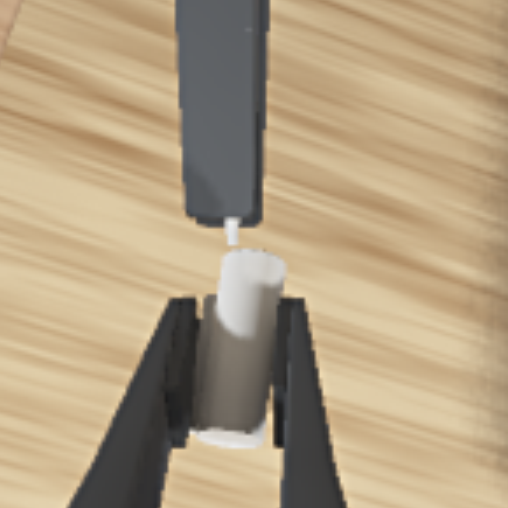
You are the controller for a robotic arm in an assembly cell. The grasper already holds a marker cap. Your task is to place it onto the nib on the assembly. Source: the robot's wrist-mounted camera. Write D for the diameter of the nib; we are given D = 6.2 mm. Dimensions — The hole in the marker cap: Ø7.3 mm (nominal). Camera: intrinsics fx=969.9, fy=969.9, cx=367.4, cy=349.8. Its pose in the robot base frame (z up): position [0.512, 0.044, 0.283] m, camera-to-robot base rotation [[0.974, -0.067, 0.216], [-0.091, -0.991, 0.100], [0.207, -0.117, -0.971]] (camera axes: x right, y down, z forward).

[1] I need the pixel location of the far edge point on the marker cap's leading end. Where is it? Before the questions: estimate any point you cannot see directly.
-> [253, 274]

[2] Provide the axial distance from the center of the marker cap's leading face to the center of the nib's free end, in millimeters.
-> 7.2 mm

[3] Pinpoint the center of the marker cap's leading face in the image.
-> [255, 262]

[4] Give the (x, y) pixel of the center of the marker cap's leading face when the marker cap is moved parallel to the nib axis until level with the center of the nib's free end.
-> [255, 220]

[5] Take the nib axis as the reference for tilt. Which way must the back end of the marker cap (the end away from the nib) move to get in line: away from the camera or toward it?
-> Away from the camera

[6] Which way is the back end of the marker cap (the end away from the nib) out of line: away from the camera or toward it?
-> Toward it

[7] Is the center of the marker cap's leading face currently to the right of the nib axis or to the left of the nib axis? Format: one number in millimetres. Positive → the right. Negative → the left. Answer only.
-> 4.0

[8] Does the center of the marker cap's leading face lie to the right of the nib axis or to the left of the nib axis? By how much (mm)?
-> right, 4.0 mm

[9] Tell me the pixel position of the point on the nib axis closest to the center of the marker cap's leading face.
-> [231, 281]

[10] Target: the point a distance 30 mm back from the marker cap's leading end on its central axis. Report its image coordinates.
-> [230, 434]

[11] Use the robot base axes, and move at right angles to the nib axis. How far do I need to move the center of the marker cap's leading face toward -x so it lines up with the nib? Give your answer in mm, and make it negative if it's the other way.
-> 2.5

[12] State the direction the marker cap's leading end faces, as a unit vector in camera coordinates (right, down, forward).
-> [0.09, -0.93, 0.35]

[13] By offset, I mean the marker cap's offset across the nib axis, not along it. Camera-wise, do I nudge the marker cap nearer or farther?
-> farther

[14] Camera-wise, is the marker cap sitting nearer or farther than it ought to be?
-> nearer

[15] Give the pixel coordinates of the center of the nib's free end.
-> [232, 243]

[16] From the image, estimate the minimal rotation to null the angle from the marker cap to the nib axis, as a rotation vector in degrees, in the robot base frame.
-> [12, -1, 8]
